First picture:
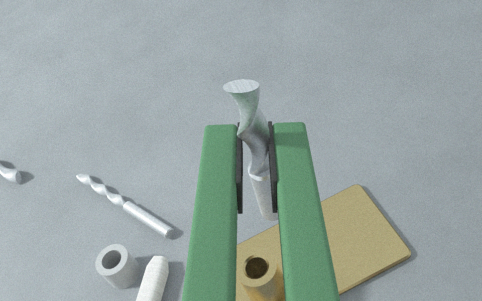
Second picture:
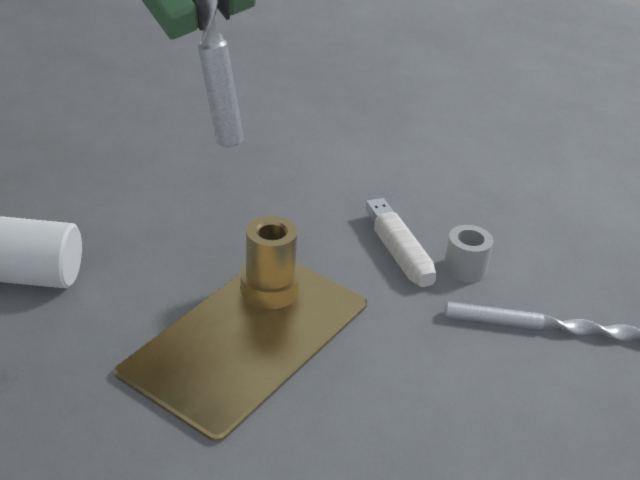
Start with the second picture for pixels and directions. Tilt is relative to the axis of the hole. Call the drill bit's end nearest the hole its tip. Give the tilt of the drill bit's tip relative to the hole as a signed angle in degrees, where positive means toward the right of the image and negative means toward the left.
+10°

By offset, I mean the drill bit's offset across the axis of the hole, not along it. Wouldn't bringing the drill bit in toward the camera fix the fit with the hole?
No

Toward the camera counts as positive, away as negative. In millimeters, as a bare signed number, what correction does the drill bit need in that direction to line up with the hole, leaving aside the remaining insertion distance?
-7

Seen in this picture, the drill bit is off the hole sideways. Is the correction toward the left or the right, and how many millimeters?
Toward the right, 14 mm

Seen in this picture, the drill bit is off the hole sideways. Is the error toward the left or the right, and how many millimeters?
Toward the left, 14 mm

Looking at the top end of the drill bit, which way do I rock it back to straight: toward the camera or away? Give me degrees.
Toward the camera, 6°

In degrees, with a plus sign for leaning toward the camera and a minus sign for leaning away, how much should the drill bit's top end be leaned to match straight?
+6°

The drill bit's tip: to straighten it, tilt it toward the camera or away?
Away, by 6°.
